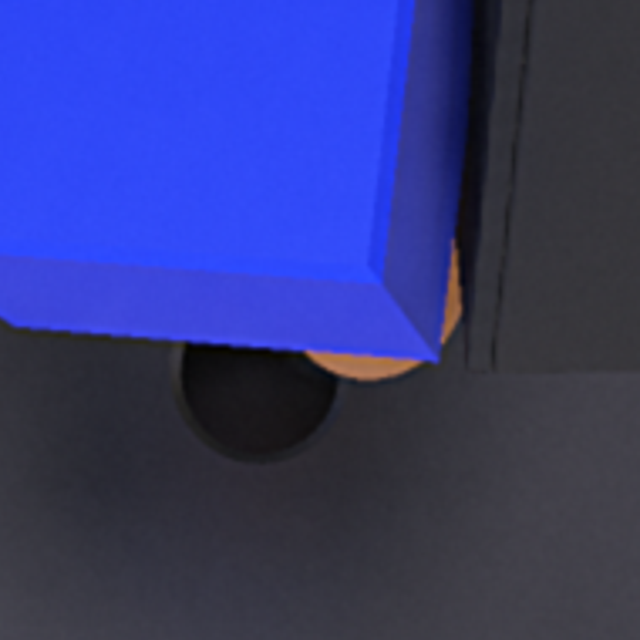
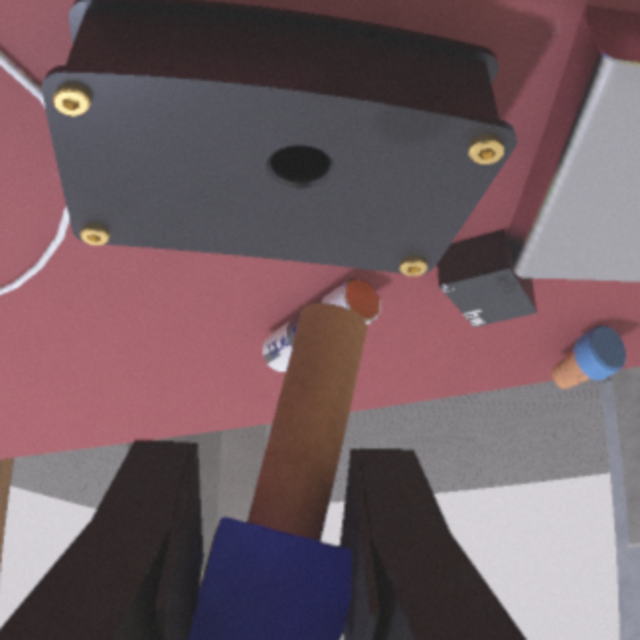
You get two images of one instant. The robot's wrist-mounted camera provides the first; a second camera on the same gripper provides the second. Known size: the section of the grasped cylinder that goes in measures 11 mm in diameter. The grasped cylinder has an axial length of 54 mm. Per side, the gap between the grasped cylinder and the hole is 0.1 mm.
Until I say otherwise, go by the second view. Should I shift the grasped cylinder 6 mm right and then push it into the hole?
Not yet. That move goes the wrong way. Tilt the grasped cylinder's rear end 12° right, pivoting on its tip. Move the grasped cylinder 6 mm left. Then guide it straight in.
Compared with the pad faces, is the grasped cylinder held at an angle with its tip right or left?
right
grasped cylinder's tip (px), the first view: x=372, y=278
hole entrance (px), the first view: x=260, y=370
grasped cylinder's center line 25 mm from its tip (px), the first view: x=295, y=176
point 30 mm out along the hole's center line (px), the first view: x=267, y=293
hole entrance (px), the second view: x=300, y=167
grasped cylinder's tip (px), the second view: x=333, y=321
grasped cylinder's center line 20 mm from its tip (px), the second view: x=306, y=437
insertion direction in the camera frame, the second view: [0.03, -0.93, 0.36]
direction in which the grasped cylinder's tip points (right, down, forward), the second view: [0.24, -0.90, 0.37]
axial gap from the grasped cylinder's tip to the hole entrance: 32 mm
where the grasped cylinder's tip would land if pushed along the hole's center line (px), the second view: x=332, y=167
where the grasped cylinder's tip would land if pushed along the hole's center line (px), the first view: x=345, y=362
